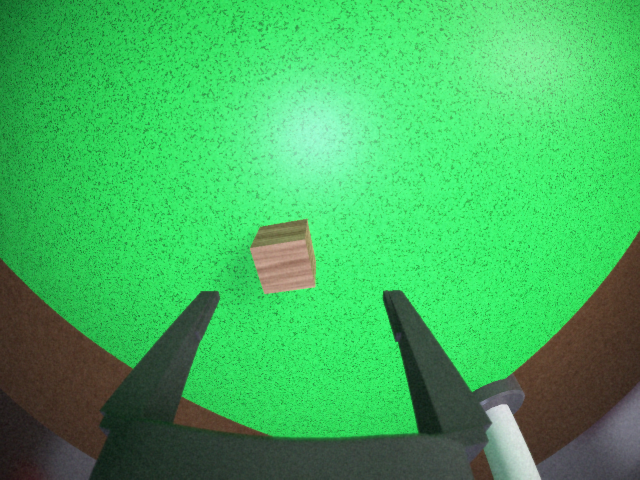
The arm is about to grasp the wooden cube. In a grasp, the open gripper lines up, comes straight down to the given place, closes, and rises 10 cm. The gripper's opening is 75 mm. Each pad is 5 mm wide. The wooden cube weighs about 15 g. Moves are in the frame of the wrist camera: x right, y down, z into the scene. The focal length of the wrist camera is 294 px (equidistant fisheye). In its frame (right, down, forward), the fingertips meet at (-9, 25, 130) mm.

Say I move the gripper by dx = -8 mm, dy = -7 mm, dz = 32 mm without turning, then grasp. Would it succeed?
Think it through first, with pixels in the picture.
Open fingertips: (223, 271) and (356, 271)
Their height above the table: 26 mm
Way in: clear.
The fingers overlap it by 4 mm from their tips.
Width at the pads: 30 mm
Once gripped, the pads press on it about 10° from head-on.
Weight: about 15 g
Center of mass: (286, 255), 5 mm horizontally from the middle of where it's gripped
The pads can hold that.
Answer: Yes.

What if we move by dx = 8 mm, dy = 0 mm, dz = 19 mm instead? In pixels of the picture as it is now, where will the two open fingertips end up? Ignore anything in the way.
(246, 288) and (390, 287)

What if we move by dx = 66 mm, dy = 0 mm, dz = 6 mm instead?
(361, 293) and (497, 285)
